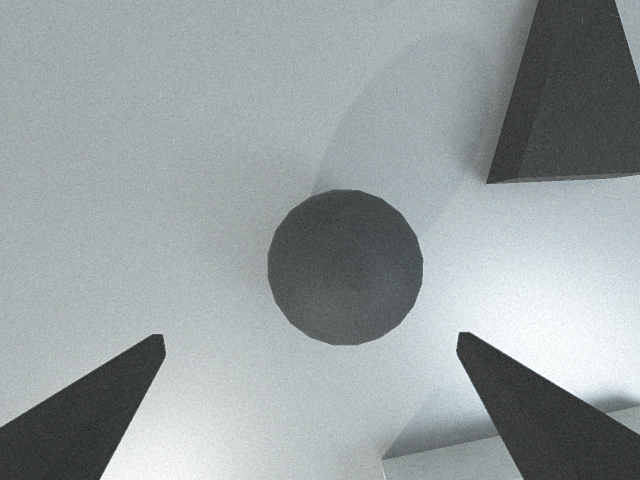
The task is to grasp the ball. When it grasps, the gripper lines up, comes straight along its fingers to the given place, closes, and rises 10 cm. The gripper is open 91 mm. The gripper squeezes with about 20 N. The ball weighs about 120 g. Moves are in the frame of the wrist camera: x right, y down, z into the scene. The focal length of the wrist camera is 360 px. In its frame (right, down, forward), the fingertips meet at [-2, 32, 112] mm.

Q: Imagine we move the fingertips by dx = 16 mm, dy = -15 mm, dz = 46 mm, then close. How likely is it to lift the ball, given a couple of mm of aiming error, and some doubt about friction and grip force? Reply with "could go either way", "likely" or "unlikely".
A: could go either way

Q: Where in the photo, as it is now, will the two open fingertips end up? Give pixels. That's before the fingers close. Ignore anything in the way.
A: [247, 278] and [454, 277]
